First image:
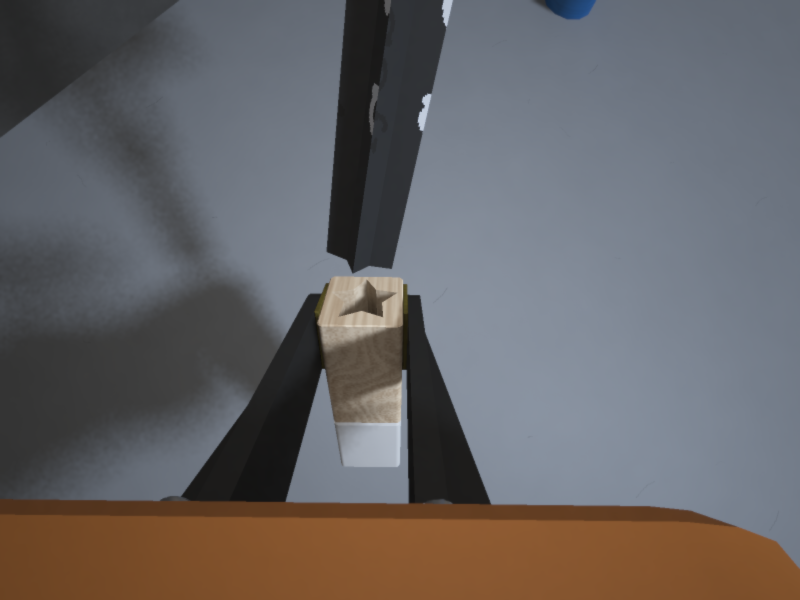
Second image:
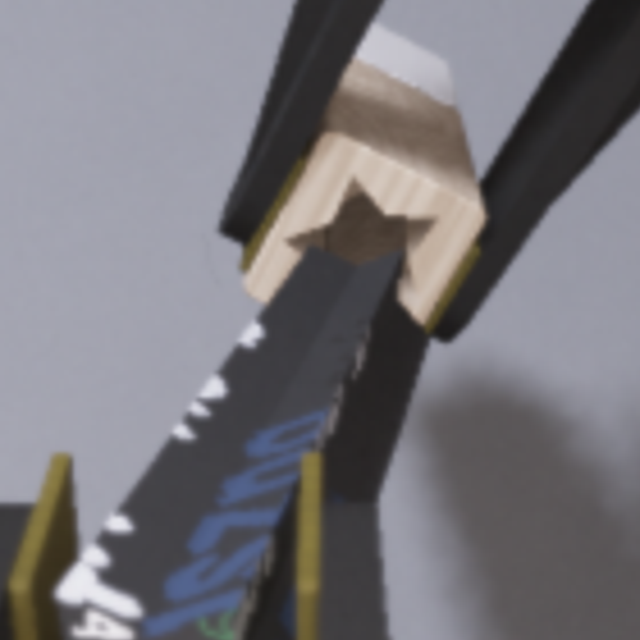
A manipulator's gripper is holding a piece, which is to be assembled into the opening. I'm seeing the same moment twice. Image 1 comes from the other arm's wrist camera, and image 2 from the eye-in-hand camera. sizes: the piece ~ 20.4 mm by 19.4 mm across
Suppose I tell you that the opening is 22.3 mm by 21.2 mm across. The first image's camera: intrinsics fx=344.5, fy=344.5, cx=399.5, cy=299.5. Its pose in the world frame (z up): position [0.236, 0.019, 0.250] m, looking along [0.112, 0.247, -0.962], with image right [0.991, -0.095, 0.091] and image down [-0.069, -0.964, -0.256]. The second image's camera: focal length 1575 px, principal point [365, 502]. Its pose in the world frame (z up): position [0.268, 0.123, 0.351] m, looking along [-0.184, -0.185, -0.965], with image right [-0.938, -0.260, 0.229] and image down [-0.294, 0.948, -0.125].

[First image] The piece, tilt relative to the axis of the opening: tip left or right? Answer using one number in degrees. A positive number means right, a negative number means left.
-10

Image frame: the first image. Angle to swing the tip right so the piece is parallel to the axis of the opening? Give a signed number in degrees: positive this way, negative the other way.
+10

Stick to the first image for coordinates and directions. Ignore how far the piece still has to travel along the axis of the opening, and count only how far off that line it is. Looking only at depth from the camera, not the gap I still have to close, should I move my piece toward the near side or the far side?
Toward the near side.

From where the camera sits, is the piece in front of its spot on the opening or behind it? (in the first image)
behind

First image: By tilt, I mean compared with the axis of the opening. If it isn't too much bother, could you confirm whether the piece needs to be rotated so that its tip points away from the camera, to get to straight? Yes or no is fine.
No

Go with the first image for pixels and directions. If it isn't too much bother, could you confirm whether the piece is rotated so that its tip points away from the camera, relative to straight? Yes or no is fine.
Yes

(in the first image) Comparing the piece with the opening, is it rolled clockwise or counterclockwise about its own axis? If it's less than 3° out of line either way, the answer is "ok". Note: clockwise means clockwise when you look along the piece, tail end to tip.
counterclockwise
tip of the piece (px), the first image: [361, 255]
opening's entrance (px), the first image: [363, 298]
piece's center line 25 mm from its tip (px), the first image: [374, 175]
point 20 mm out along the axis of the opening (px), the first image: [360, 244]
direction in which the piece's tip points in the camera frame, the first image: [-0.20, 0.76, 0.62]
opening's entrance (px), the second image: [363, 253]
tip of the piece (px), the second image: [356, 309]
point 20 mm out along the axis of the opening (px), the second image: [366, 307]
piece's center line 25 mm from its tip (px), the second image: [328, 363]
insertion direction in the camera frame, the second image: [-0.02, -0.49, 0.87]
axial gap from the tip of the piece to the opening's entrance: 15 mm
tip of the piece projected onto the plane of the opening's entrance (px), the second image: [355, 268]
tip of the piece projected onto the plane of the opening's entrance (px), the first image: [364, 294]

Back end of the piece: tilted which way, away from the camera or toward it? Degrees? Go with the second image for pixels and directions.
Toward the camera, 8°

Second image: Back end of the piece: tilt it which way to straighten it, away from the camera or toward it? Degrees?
Away from the camera, 8°
